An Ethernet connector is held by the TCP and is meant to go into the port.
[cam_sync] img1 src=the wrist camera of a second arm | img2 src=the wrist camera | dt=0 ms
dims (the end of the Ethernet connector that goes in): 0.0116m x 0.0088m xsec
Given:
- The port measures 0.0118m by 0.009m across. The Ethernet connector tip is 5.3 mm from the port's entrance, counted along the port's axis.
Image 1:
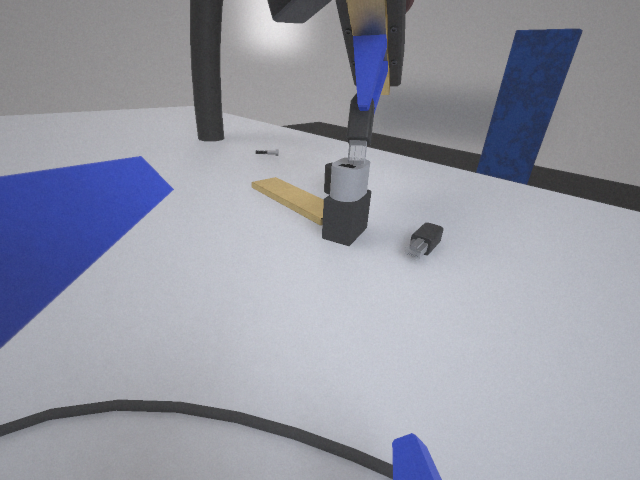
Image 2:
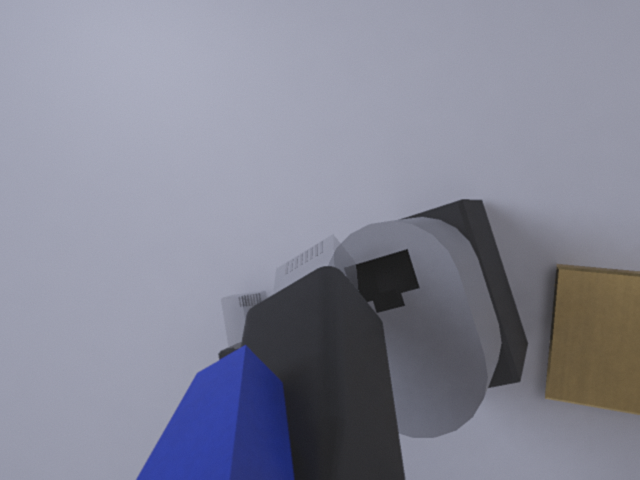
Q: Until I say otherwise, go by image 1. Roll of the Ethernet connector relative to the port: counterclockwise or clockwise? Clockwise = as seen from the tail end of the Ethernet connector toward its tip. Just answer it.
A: Counterclockwise
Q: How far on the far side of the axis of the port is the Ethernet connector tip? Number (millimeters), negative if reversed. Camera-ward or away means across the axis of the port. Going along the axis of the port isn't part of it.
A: -8
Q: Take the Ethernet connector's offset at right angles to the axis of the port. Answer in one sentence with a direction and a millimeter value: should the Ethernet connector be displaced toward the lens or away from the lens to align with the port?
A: It should be displaced 8 mm away from the lens.
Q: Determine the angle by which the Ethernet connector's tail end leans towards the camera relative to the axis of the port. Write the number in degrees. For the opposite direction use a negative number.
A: -34
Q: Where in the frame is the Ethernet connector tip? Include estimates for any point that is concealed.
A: (356, 162)
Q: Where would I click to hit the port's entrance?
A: (347, 166)
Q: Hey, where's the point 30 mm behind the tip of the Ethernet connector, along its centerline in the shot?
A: (360, 121)
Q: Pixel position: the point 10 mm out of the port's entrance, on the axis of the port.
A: (348, 152)
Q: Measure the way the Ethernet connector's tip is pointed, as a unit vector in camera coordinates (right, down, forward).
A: [-0.12, 0.99, -0.08]
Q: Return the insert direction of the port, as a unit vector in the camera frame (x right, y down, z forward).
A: [-0.04, 0.88, 0.48]
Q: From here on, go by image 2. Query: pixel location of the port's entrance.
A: (381, 277)
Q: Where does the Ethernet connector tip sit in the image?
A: (315, 264)
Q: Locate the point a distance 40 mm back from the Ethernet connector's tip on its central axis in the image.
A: (312, 463)
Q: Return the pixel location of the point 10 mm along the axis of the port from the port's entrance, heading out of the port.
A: (362, 285)
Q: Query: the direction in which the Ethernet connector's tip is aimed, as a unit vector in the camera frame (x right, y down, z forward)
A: [0.01, -0.50, 0.87]
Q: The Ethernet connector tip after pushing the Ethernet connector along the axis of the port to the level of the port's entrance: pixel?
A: (327, 261)
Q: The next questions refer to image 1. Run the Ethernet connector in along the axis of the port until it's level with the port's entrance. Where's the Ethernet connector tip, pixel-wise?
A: (355, 169)
